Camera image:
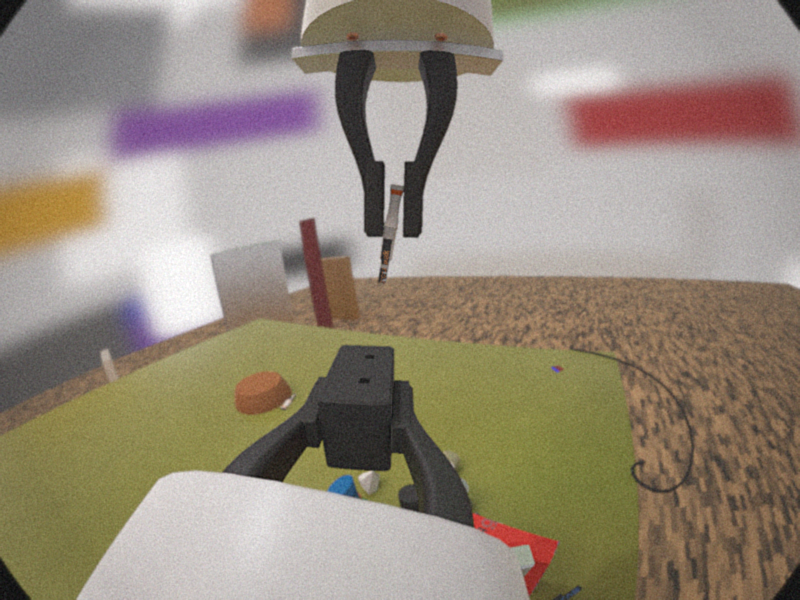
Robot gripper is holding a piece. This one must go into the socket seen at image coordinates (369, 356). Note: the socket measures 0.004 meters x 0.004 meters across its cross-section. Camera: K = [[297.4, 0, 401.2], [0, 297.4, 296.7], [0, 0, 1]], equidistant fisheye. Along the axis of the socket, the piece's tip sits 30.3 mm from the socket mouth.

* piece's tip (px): (381, 282)
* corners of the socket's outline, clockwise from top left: (365, 354), (374, 354), (374, 358), (364, 358)
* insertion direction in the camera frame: [-0.02, 0.97, 0.25]
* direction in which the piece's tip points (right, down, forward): [-0.16, 0.97, 0.17]
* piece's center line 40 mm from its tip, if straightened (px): (383, 186)
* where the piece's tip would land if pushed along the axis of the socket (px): (381, 349)
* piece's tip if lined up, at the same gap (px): (369, 286)
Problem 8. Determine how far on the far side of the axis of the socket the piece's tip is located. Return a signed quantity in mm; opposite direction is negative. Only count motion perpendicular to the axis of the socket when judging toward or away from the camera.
7.8
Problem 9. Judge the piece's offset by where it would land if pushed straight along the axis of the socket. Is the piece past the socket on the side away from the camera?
Yes
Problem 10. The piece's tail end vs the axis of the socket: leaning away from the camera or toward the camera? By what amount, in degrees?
away, 4 degrees
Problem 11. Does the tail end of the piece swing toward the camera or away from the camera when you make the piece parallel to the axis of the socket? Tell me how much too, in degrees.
toward, 4 degrees
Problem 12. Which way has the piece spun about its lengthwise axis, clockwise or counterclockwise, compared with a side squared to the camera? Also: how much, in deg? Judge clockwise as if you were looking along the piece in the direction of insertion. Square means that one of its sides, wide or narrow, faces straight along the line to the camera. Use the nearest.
Can't tell exactly from this view: probably between 14 degrees clockwise and 40 degrees counterclockwise. A closer look or another angle would help.
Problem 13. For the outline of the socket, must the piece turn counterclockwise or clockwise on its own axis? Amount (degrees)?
Hard to tell from this view: probably between 32 degrees clockwise and 23 degrees counterclockwise. I'd look again from closer, or from another side.
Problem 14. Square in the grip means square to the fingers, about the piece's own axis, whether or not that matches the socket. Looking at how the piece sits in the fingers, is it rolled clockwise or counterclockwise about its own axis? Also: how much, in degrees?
Hard to tell from this view: probably between 37 degrees clockwise and 17 degrees counterclockwise. A closer look or another angle would help.
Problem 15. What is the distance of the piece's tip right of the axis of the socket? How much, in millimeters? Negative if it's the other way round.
5.2
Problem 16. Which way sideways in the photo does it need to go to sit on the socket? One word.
left
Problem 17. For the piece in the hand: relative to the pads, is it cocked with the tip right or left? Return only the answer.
left
